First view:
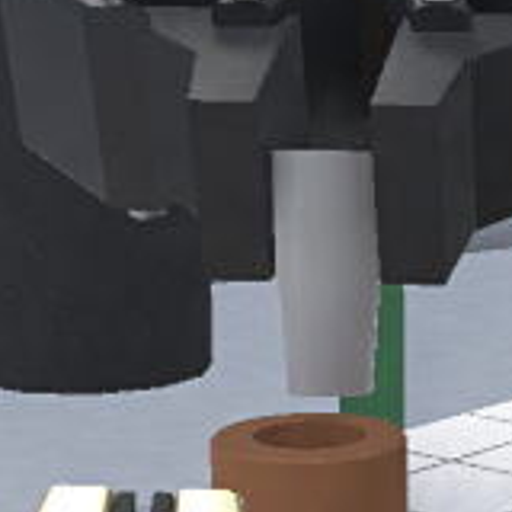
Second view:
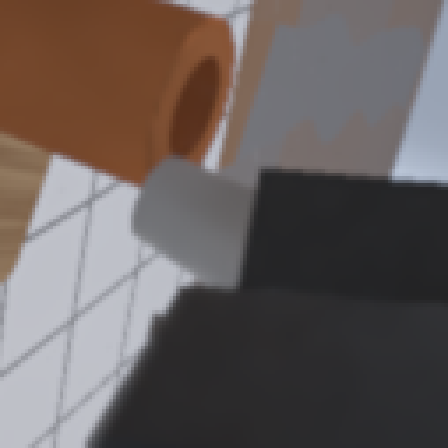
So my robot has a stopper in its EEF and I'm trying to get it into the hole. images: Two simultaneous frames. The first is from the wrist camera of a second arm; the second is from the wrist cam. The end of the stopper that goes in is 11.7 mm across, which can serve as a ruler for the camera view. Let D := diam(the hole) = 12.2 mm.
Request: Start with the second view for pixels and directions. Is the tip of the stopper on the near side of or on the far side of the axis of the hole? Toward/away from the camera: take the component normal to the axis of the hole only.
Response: near side

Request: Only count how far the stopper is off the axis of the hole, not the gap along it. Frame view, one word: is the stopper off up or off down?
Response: down

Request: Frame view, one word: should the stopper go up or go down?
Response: up

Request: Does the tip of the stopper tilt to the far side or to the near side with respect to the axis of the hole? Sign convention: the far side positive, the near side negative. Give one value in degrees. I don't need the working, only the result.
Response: 3

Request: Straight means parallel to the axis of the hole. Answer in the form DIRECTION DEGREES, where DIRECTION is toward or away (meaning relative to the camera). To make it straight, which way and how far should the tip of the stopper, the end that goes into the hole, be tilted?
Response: toward 3

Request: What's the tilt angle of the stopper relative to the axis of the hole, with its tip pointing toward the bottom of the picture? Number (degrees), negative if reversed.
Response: -6
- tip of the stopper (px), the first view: [329, 392]
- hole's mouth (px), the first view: [309, 434]
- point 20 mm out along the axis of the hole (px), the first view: [305, 251]
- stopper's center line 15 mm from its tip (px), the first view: [328, 260]
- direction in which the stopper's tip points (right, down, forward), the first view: [-0.02, 0.99, 0.15]
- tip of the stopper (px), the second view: [157, 197]
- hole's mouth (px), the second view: [195, 108]
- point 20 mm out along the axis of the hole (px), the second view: [364, 166]
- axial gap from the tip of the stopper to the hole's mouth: 1.8 mm
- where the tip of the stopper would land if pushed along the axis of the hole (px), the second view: [142, 191]
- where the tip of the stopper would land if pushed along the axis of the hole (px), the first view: [329, 408]
